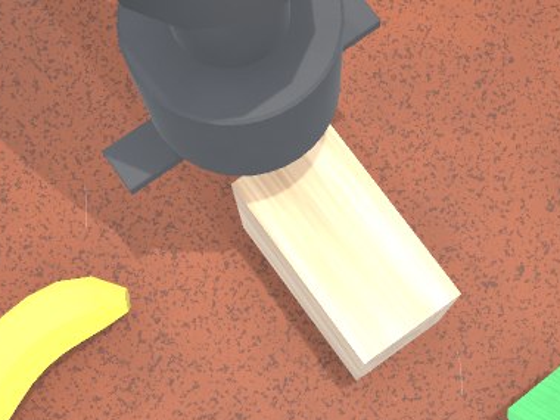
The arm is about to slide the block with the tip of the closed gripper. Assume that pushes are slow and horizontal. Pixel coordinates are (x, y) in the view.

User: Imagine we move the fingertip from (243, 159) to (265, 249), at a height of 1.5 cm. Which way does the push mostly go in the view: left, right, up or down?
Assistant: down

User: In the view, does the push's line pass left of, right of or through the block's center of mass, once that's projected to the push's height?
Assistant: Left of it

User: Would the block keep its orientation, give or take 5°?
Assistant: No.
